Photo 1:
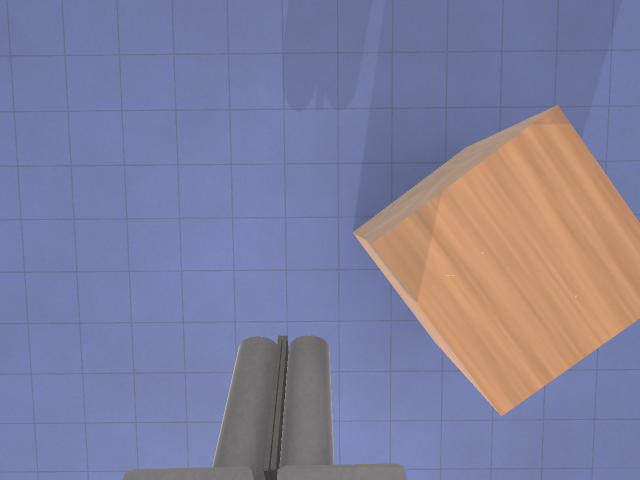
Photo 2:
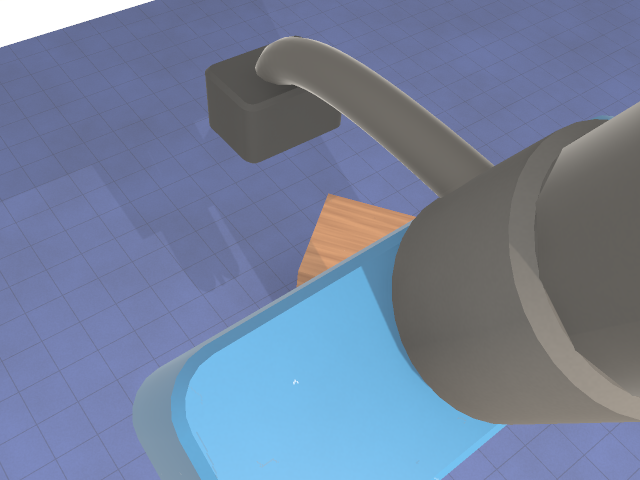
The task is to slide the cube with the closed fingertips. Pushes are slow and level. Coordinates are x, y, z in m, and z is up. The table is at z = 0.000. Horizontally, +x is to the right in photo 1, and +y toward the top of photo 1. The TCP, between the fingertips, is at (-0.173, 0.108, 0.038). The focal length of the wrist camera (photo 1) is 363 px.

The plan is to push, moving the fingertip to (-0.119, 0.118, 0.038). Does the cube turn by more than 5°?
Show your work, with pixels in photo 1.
The push goes from (284, 354) to (498, 318).
In photo 1, it goes mostly right.
The center of mass is at (479, 253). Projected to the push's height, it's at (502, 258).
The push's line passes below the center of mass.
Pushing right, below the center of mass, turns it counterclockwise.
Answer: Yes

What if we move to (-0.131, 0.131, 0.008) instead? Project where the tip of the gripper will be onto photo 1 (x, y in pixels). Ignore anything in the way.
(418, 254)

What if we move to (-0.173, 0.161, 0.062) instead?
(269, 120)

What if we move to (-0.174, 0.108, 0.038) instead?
(281, 354)

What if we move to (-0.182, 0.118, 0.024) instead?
(256, 303)

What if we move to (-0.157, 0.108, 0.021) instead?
(342, 333)

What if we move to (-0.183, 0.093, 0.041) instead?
(243, 419)
